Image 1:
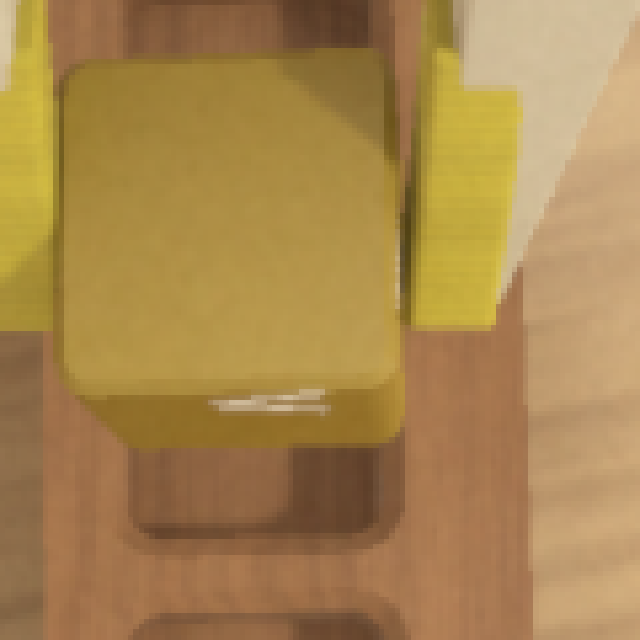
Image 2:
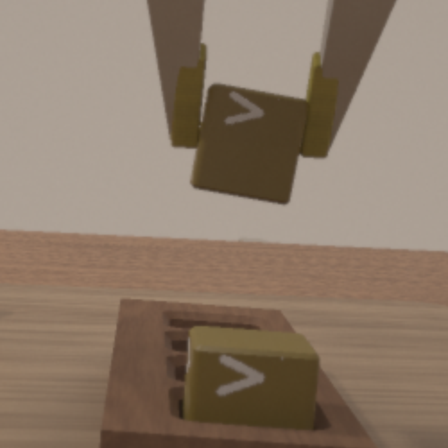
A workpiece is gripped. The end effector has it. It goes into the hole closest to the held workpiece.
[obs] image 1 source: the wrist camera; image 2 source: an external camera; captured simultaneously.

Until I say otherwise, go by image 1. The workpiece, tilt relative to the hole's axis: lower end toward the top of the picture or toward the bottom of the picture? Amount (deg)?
1.6° up
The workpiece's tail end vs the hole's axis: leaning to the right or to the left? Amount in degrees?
5.9° left
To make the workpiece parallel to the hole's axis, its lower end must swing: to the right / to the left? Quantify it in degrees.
5.9° left
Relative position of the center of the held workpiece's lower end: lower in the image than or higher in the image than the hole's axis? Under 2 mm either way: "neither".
neither
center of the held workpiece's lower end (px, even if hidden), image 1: (256, 304)
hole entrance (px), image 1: (252, 405)
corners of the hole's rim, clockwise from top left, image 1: (121, 281), (379, 275), (385, 531), (124, 536)
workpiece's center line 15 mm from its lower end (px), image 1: (236, 253)
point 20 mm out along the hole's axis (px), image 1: (254, 355)
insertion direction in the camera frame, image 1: [0.01, 0.09, 1.00]
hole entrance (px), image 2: (224, 344)
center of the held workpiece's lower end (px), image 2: (237, 195)
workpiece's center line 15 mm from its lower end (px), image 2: (249, 131)
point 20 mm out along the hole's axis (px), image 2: (231, 260)
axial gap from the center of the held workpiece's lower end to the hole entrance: 35.1 mm
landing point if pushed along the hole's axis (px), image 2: (224, 344)
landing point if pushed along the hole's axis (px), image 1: (252, 401)
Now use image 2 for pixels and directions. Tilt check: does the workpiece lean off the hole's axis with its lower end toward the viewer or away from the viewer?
toward
